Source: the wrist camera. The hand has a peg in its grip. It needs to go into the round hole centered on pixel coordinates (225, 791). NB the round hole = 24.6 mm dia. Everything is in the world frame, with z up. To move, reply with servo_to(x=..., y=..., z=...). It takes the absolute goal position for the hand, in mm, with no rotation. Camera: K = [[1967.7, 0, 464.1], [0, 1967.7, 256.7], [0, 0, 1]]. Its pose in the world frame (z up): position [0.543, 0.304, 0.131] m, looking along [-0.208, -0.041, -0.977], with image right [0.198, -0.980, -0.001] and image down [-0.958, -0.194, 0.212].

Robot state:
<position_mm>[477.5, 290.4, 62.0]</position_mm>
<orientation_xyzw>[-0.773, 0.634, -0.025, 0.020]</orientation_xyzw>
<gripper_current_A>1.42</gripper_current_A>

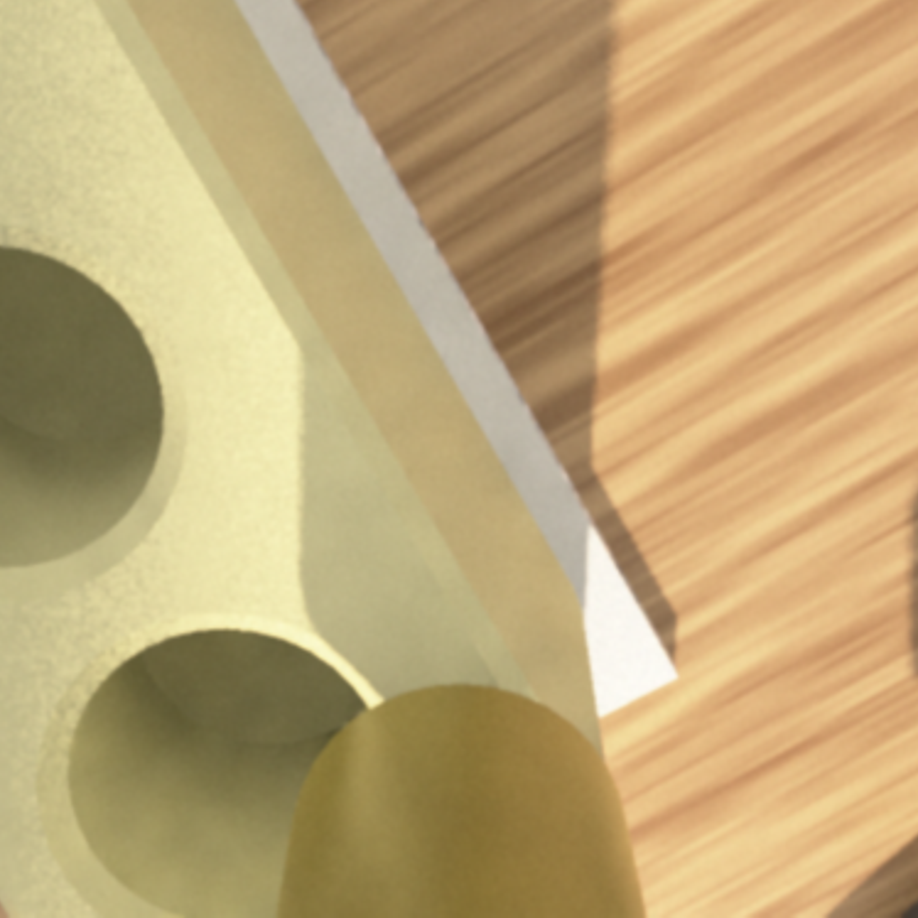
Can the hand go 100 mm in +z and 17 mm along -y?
servo_to(x=477.5, y=273.4, z=162.0)
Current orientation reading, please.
[-0.773, 0.634, -0.025, 0.020]
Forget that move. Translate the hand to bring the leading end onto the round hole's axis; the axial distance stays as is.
servo_to(x=473.6, y=307.6, z=62.0)
